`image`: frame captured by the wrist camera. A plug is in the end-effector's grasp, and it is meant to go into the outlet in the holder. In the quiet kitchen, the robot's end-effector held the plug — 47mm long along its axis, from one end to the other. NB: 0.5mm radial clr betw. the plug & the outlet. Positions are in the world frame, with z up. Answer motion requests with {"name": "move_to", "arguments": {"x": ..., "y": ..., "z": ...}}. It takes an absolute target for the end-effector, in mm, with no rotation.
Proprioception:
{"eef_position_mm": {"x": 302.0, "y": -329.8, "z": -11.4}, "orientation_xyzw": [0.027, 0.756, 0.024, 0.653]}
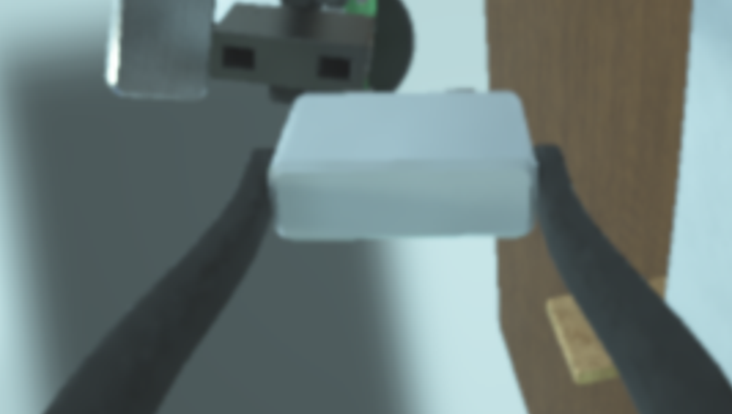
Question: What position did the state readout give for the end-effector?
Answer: {"x": 302.0, "y": -329.8, "z": -11.4}
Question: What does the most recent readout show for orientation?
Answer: [0.027, 0.756, 0.024, 0.653]
